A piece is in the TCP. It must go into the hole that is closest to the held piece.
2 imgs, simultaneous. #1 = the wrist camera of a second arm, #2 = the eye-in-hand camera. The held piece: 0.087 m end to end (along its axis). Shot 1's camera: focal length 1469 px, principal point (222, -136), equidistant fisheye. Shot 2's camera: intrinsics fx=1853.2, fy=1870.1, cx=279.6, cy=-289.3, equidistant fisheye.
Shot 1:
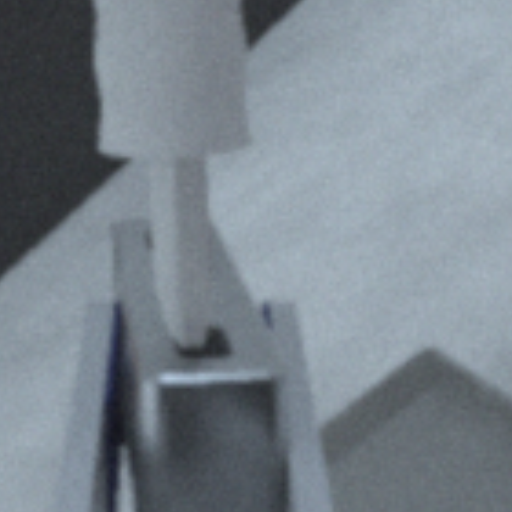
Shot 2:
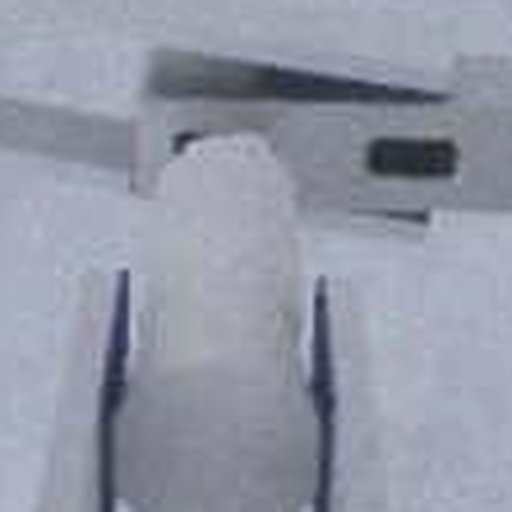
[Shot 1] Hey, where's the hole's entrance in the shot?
(201, 342)
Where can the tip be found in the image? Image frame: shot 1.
(186, 338)
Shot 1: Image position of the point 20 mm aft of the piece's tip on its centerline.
(176, 155)
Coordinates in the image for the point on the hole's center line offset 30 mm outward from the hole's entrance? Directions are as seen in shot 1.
(196, 63)
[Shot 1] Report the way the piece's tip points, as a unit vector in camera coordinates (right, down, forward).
[0.05, 1.00, -0.03]
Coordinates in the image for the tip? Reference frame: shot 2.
(227, 143)
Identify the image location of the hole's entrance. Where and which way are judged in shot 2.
(219, 152)
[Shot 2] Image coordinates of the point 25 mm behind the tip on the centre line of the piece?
(224, 211)
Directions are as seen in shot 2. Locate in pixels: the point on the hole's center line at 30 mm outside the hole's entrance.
(215, 245)
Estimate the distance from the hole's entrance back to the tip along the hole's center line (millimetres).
0.2
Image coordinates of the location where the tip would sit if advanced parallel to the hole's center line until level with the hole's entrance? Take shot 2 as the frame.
(227, 142)
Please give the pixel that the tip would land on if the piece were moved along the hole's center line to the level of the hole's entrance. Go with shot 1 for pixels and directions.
(186, 339)
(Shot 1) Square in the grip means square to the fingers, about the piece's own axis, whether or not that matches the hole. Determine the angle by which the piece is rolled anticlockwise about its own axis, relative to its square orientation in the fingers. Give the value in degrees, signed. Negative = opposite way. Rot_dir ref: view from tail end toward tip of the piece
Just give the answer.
9
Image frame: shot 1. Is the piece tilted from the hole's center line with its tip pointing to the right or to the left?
Right
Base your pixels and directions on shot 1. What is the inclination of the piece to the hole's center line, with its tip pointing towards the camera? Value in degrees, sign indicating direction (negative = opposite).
0
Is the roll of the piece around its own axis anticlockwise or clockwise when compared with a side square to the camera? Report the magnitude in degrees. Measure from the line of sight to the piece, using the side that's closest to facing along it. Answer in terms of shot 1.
13 degrees anticlockwise
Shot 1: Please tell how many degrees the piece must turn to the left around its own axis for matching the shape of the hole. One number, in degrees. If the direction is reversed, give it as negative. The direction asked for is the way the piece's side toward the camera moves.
9
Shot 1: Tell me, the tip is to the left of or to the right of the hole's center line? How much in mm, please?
1.6 mm left
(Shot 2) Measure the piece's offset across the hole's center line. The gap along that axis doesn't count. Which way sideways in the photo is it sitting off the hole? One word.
right
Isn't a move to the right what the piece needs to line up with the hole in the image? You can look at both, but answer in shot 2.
No
